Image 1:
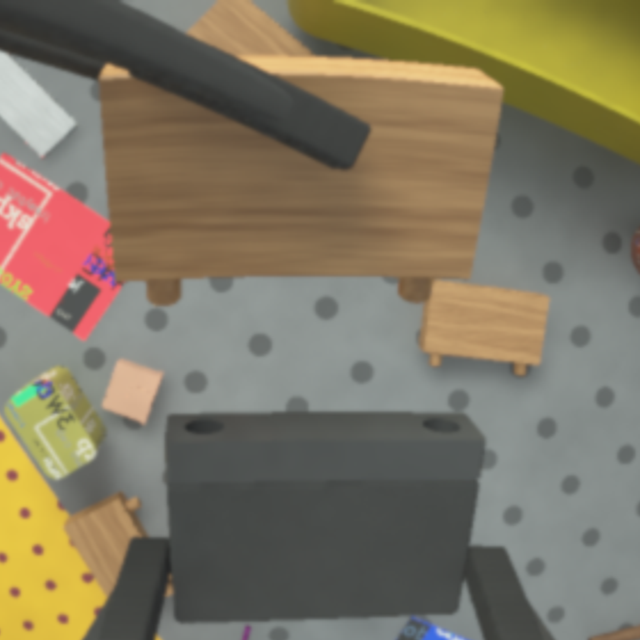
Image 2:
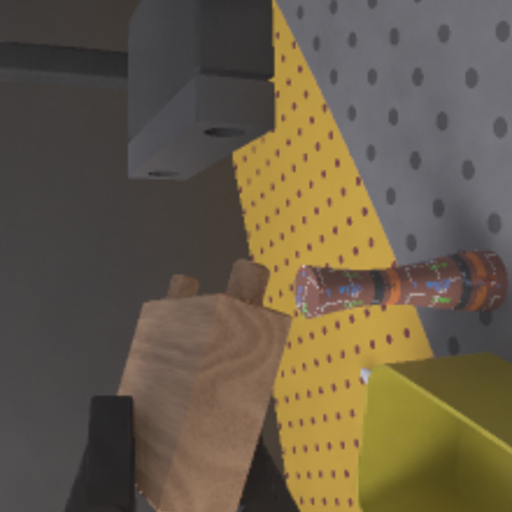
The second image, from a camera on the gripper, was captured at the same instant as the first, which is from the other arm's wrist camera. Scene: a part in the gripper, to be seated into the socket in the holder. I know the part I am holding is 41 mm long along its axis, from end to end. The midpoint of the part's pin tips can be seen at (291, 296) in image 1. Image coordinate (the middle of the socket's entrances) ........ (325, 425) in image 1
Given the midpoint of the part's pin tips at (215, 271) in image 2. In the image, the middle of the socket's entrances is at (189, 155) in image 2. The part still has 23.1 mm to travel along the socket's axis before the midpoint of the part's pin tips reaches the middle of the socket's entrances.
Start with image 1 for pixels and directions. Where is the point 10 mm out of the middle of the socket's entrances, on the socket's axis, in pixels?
(327, 372)
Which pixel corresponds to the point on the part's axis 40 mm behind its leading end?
(302, 70)
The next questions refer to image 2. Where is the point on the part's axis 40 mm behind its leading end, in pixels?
(156, 477)
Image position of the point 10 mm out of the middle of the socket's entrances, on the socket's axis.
(189, 206)
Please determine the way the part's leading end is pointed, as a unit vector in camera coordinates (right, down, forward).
[0.28, -0.96, -0.07]
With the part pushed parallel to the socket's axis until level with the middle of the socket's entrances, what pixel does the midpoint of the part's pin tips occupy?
(215, 150)
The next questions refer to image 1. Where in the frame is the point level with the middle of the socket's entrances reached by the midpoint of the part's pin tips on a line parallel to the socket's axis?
(288, 419)
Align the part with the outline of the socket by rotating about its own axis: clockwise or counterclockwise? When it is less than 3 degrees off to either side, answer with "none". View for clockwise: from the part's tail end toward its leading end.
none
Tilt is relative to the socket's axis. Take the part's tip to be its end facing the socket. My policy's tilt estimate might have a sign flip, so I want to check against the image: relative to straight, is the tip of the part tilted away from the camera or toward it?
The tip is tilted away from the camera.
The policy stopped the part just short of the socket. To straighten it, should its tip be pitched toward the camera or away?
Its tip should be pitched toward the camera.
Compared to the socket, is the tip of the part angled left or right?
Left.
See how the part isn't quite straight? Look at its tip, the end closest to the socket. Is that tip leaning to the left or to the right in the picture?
Left
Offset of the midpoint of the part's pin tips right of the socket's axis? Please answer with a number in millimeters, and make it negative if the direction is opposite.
-6.9
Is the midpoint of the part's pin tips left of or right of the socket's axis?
Left
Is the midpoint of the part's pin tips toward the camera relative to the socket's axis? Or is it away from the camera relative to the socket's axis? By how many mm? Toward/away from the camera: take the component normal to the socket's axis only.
Away, 2.3 mm
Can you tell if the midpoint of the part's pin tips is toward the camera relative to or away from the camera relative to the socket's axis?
Away
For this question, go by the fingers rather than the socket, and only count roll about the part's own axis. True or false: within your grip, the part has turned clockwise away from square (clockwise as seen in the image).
True
